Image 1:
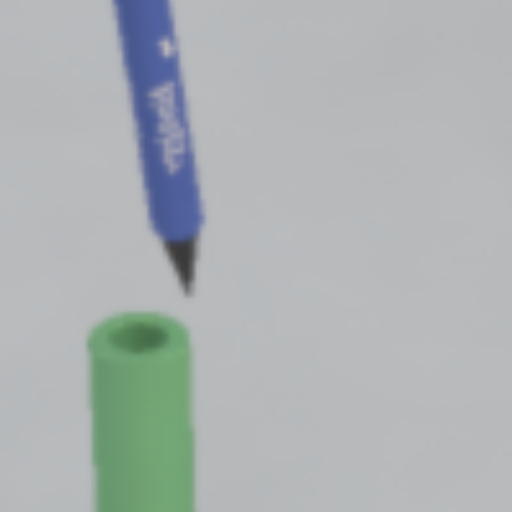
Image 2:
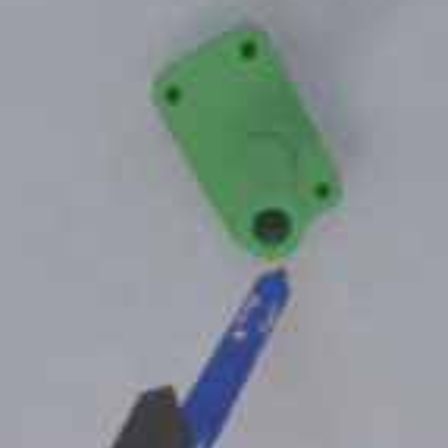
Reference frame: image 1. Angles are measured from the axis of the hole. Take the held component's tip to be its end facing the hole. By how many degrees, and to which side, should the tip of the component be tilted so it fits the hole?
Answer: 6° to the left
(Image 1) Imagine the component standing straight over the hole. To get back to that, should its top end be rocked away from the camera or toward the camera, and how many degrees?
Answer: Away from the camera, 13 degrees.
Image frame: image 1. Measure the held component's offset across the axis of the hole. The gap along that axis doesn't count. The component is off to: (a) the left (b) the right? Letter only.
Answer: b
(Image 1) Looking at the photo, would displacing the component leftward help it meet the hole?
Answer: Yes
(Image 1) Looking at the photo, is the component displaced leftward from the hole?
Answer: No
